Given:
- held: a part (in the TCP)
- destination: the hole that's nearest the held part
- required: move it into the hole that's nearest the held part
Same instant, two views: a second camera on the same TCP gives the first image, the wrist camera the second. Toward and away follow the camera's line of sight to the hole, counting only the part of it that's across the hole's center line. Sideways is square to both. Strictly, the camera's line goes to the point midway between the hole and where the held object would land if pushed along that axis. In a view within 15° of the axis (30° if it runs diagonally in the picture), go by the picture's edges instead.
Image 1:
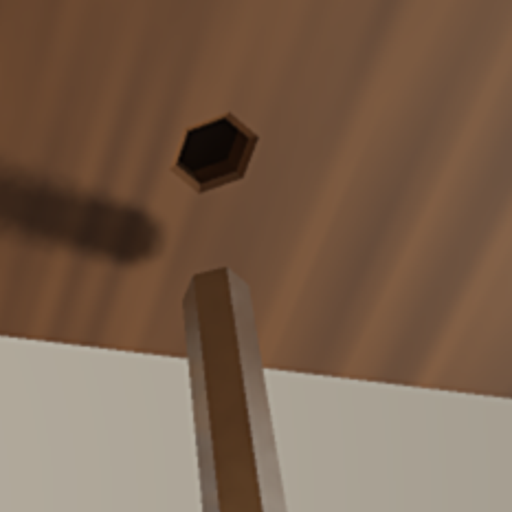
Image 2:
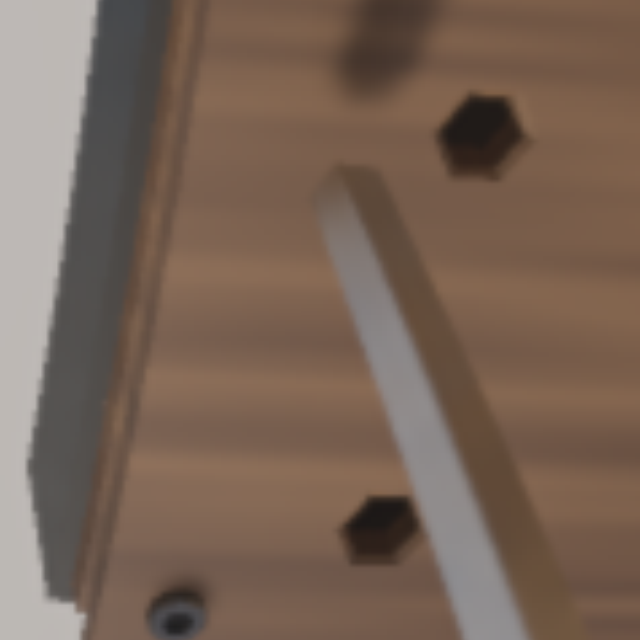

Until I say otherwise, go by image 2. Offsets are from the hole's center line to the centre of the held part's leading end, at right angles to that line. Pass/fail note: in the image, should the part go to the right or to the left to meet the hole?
To the right

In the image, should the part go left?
No

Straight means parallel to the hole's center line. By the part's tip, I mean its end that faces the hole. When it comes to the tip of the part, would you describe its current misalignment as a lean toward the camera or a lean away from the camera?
Away

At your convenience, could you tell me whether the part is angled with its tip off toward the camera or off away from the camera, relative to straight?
Away
